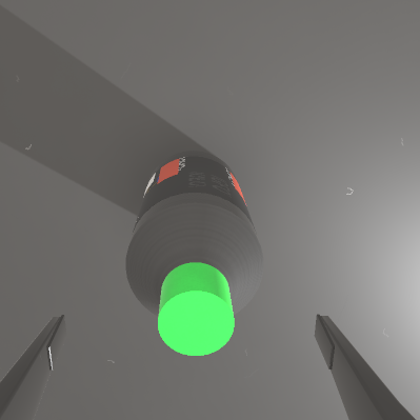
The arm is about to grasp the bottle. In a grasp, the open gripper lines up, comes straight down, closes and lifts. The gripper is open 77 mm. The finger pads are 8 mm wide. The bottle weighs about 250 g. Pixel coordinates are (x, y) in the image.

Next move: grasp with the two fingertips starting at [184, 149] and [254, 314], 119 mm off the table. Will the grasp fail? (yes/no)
yes
